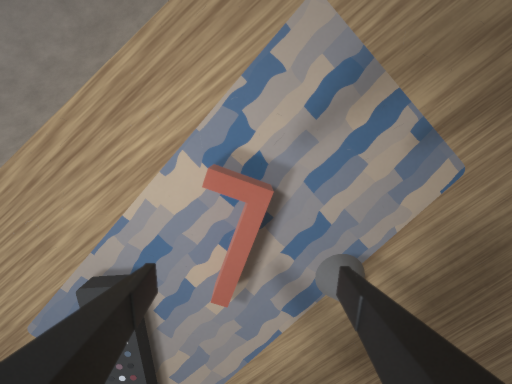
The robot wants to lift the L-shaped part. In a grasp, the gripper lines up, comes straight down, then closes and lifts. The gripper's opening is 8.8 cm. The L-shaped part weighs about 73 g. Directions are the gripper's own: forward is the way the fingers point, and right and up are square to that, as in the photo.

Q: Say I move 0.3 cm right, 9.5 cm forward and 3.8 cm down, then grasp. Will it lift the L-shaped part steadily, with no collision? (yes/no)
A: yes

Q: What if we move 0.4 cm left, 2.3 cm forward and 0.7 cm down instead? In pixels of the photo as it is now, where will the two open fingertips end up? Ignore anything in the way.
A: (167, 265) and (315, 267)

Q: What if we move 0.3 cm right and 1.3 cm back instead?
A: (151, 296) and (354, 299)

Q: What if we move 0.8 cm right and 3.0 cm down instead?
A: (177, 330) and (346, 331)

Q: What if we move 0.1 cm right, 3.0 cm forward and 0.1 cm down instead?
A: (178, 249) and (320, 252)

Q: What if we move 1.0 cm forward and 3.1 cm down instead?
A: (168, 317) and (325, 319)

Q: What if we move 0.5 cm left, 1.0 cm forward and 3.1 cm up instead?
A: (150, 210) and (327, 214)

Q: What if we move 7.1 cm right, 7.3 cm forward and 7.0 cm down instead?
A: (279, 299) and (378, 300)

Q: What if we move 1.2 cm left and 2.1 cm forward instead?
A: (149, 256) and (303, 258)
